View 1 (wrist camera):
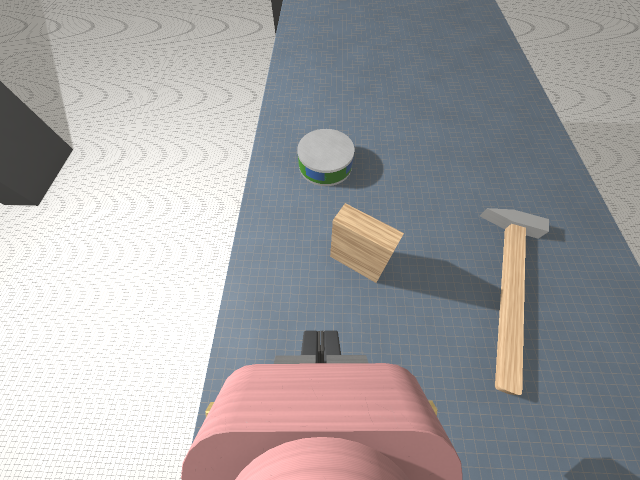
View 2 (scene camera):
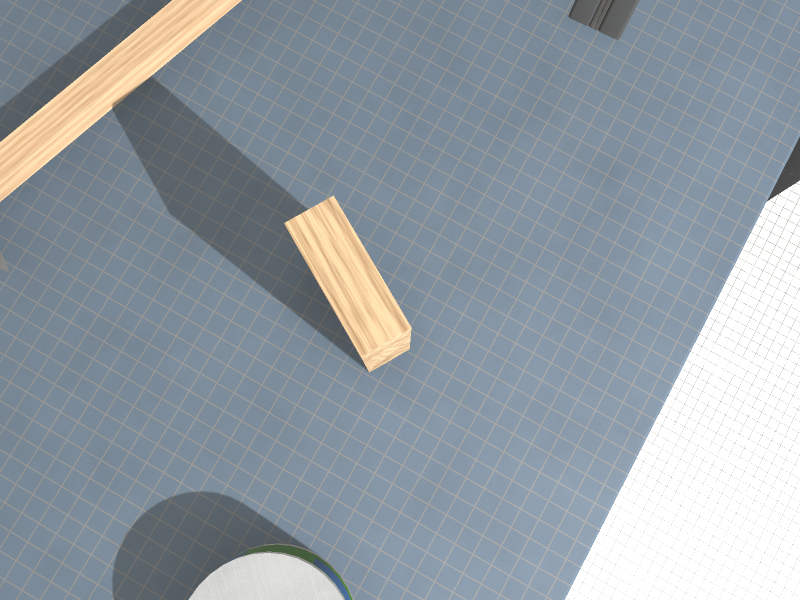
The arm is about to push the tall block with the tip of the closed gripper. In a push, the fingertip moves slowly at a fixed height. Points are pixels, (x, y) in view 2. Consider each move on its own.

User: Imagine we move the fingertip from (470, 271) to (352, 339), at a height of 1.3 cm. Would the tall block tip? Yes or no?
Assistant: No

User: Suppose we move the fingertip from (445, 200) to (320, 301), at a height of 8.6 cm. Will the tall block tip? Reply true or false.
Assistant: true

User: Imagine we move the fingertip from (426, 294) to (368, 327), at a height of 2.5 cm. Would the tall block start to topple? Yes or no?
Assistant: No

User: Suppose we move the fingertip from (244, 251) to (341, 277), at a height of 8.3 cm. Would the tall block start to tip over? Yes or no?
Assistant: Yes

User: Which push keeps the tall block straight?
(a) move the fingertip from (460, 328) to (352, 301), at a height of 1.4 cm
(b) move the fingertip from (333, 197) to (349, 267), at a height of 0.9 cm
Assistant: (b)

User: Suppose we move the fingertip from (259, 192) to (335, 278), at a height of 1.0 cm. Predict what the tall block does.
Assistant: It slides along with almost no turn.
